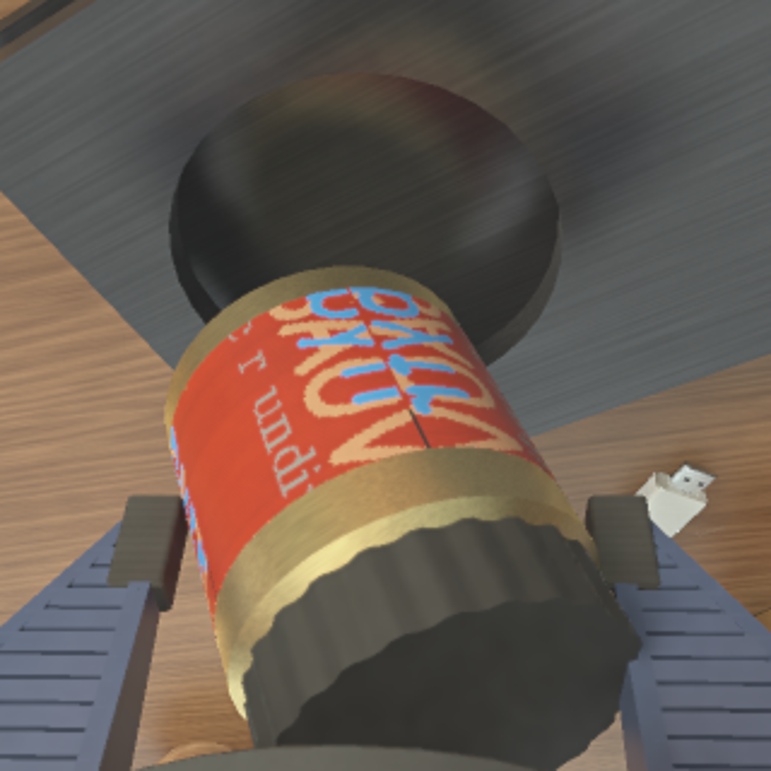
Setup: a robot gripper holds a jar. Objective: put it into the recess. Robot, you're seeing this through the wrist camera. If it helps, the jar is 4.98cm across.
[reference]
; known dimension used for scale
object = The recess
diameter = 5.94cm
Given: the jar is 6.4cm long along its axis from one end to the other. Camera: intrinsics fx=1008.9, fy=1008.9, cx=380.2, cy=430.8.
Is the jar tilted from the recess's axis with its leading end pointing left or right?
left
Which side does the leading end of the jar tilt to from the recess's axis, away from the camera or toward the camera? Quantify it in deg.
away, 5°
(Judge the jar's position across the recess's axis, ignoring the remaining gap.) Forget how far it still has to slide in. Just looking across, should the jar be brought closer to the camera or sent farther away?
closer
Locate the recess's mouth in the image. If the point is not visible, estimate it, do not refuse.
(365, 257)
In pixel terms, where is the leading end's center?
(318, 391)
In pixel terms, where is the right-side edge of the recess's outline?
(557, 278)
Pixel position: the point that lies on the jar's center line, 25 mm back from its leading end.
(364, 500)
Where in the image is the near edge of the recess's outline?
(385, 74)
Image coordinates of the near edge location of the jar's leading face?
(323, 271)
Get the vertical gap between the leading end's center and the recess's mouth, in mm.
8.0 mm
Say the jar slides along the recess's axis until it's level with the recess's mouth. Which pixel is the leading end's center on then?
(322, 358)
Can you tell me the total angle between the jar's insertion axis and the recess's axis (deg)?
20°
